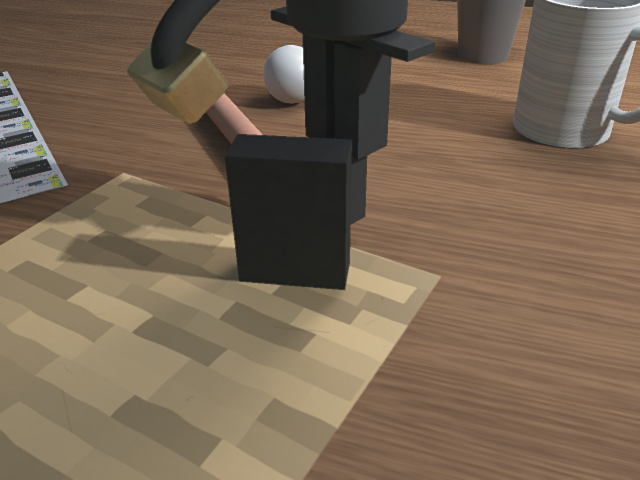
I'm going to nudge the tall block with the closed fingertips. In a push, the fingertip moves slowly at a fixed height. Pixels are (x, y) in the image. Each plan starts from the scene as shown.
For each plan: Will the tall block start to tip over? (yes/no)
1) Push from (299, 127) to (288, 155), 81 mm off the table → yes
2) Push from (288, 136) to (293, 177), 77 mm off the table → yes
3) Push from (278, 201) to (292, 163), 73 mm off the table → yes
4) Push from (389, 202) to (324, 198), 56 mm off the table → no
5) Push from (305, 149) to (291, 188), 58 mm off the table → yes
